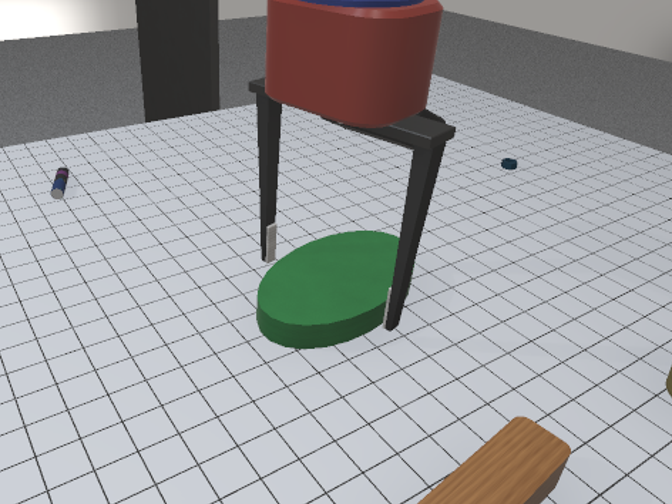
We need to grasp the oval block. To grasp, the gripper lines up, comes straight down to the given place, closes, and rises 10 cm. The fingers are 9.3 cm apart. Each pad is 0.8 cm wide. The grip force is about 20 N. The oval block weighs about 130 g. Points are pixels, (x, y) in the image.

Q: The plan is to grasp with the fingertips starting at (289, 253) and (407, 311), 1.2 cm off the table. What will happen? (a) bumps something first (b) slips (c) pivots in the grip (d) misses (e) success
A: e
